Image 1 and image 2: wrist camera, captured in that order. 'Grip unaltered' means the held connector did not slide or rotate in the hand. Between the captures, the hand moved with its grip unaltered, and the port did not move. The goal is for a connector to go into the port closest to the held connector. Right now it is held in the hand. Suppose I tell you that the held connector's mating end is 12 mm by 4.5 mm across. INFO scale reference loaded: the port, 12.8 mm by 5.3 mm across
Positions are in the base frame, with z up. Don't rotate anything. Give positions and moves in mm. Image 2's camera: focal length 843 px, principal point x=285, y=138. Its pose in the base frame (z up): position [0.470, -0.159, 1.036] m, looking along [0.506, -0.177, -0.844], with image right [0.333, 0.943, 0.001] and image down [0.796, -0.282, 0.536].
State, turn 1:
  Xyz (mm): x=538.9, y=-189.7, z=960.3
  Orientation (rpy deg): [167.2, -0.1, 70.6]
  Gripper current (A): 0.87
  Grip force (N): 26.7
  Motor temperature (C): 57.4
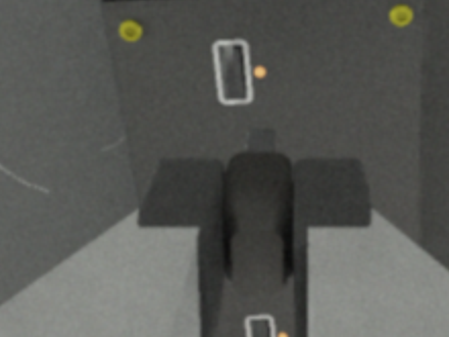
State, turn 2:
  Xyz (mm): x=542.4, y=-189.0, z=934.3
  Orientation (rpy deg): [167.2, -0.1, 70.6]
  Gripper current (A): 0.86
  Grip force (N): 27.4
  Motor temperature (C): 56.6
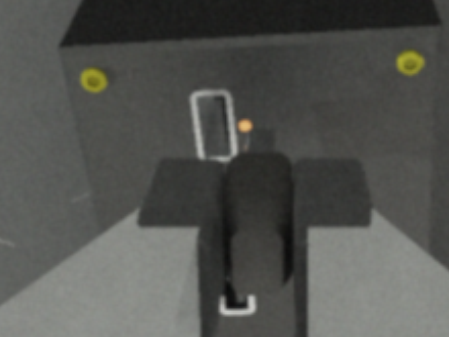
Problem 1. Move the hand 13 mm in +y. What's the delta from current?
x=0.0, y=13.0, z=0.0

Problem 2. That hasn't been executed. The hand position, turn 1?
x=538.9, y=-189.7, z=960.3
